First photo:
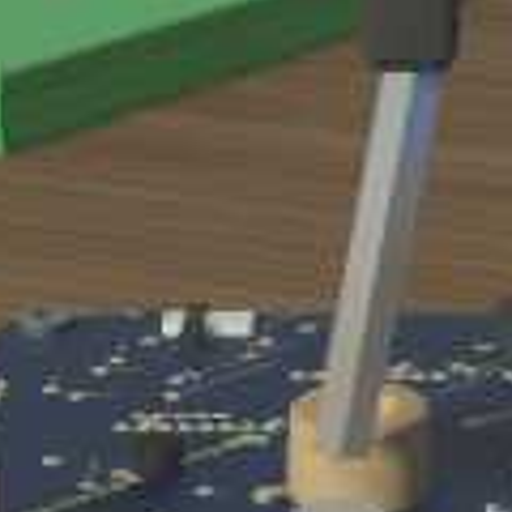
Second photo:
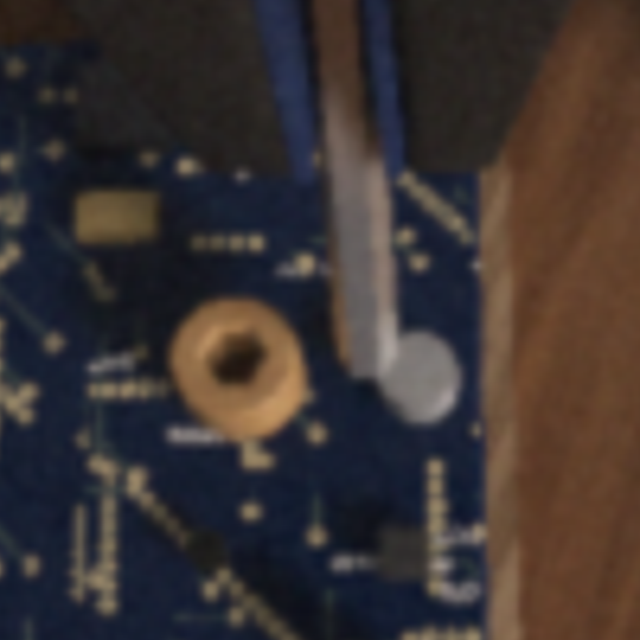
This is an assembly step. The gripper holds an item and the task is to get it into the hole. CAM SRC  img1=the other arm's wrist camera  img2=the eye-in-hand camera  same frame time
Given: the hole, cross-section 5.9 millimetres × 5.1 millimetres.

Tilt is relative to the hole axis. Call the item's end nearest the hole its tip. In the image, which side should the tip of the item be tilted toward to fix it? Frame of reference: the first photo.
Right

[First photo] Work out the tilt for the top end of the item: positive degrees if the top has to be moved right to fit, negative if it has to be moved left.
-10°

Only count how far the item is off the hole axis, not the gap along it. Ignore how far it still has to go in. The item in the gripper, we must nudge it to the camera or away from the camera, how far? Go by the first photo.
Away from the camera, 12.6 mm.

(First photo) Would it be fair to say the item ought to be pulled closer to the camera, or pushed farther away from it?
pushed

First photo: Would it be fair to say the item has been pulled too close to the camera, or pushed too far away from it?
pulled

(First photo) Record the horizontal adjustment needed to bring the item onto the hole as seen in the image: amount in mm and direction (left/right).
1.5 mm right

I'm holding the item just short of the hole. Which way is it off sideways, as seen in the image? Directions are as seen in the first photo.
Left.

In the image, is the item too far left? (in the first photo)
Yes
